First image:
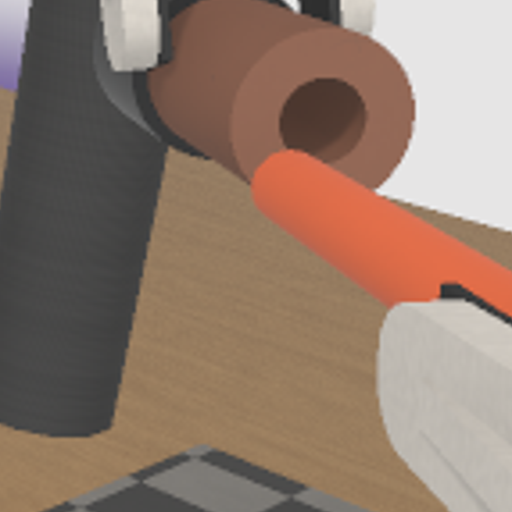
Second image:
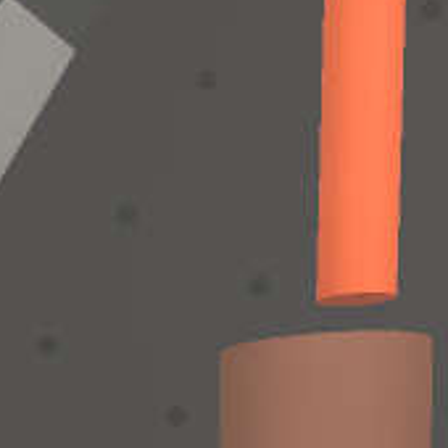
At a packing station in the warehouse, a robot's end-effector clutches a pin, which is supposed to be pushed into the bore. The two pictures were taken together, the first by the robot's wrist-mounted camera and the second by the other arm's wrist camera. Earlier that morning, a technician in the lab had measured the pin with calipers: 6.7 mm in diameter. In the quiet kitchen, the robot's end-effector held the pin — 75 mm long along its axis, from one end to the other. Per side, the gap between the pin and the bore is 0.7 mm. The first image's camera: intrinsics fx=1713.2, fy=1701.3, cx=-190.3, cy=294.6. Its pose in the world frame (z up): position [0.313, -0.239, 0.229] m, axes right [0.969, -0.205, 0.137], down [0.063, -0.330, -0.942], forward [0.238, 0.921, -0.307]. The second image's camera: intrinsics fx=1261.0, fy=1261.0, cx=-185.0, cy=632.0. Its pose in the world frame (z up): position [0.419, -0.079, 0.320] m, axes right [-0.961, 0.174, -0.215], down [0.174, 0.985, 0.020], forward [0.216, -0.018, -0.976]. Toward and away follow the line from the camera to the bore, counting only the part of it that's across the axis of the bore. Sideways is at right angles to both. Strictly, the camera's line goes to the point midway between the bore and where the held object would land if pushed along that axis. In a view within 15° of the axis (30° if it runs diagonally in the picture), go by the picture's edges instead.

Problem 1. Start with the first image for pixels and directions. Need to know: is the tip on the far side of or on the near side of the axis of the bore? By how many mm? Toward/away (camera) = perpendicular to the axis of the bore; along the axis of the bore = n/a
1.4 mm to the near side
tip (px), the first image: (288, 186)
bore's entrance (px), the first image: (322, 121)
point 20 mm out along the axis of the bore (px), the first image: (404, 161)
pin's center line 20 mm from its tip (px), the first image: (363, 235)
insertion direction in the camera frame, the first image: [-0.04, -0.26, 0.96]
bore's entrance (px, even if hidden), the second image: (323, 347)
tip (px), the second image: (356, 299)
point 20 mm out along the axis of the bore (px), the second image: (326, 113)
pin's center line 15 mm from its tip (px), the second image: (360, 130)
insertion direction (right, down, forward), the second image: [0.02, 1.00, 0.07]
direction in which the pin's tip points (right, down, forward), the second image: [0.01, 1.00, 0.08]
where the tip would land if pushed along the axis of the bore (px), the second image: (355, 354)
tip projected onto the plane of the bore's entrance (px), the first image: (271, 175)
